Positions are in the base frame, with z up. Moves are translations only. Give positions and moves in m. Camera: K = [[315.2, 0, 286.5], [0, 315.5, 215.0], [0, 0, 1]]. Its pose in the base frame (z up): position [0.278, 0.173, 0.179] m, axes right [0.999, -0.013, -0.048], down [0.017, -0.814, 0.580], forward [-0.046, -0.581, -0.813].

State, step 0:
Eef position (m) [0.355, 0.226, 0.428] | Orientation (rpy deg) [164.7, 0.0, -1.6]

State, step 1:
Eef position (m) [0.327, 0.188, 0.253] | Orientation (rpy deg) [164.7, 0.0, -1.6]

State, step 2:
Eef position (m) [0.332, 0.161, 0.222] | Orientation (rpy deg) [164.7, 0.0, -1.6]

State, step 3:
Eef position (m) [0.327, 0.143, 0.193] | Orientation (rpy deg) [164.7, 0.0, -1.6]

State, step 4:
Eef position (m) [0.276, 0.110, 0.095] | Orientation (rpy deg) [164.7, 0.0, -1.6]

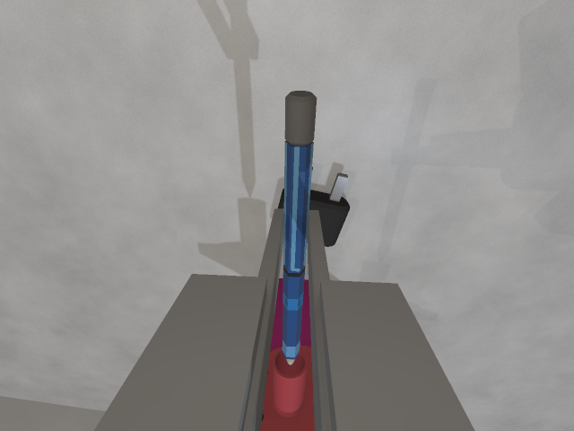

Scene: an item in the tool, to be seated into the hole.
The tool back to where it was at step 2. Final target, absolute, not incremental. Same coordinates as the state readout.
[0.332, 0.161, 0.222]
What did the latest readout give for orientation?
[164.7, 0.0, -1.6]
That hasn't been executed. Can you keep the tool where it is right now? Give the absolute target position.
[0.276, 0.110, 0.095]
